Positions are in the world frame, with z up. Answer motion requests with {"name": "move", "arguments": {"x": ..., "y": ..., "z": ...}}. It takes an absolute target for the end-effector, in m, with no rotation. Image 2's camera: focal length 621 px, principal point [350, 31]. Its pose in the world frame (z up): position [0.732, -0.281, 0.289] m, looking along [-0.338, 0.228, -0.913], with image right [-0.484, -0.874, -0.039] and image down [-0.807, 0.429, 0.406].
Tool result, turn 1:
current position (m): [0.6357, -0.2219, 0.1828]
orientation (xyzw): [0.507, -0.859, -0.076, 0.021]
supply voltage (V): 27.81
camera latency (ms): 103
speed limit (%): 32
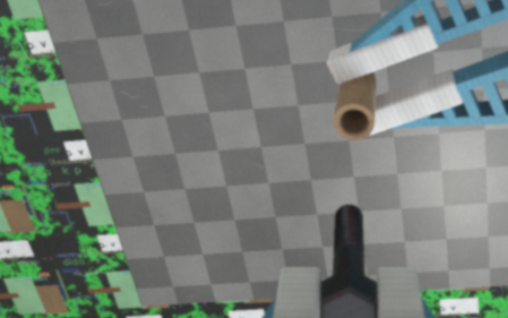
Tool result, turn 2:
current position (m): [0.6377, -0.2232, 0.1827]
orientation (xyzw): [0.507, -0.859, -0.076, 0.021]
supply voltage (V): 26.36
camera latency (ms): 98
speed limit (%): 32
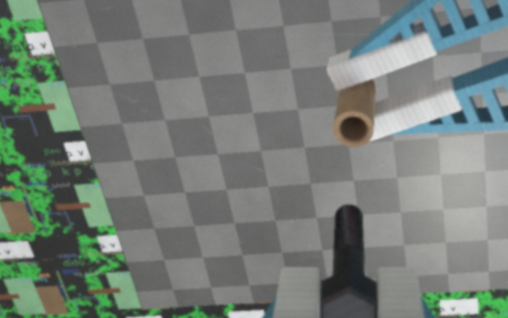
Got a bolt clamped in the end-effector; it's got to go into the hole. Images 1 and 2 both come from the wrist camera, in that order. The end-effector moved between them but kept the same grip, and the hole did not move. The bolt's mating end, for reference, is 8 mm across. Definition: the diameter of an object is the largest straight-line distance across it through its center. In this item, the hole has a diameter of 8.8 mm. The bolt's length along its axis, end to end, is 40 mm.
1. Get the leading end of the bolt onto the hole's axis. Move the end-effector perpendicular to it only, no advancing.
{"name": "move", "arguments": {"x": 0.6464, "y": -0.2277, "z": 0.1824}}
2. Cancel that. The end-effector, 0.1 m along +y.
{"name": "move", "arguments": {"x": 0.6377, "y": -0.1232, "z": 0.1827}}
